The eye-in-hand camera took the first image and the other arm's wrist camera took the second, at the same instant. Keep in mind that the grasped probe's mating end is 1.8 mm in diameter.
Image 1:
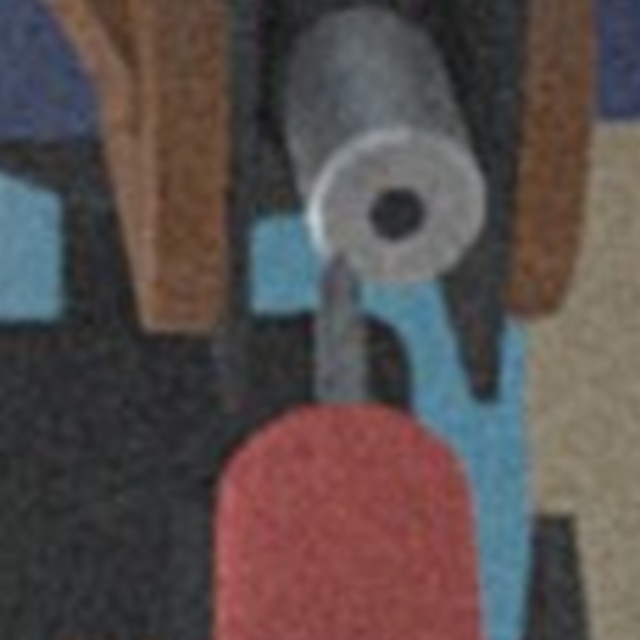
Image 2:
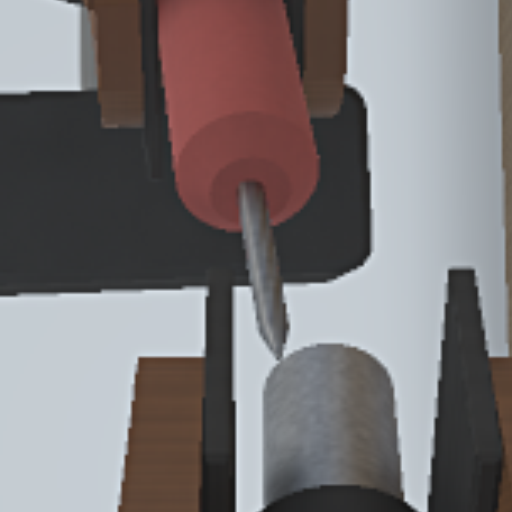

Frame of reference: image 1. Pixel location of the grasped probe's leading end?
(338, 252)
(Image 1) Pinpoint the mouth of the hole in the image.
(398, 214)
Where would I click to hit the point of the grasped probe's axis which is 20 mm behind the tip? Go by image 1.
(347, 541)
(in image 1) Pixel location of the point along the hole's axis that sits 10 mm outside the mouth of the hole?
(433, 333)
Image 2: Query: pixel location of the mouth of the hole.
(328, 391)
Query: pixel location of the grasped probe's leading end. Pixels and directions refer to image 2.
(279, 359)
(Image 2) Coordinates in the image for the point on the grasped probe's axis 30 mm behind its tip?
(230, 72)
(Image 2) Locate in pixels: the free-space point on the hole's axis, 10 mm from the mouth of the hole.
(323, 285)
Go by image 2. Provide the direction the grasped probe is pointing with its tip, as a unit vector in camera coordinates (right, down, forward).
[0.10, 0.70, -0.71]
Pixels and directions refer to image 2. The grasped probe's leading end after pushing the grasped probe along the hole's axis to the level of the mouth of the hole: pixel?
(279, 382)
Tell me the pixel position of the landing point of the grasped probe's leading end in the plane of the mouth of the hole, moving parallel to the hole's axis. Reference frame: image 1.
(332, 228)
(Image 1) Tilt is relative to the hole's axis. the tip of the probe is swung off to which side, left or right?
right
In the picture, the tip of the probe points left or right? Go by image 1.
right
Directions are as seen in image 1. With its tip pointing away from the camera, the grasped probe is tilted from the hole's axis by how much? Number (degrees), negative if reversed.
-1
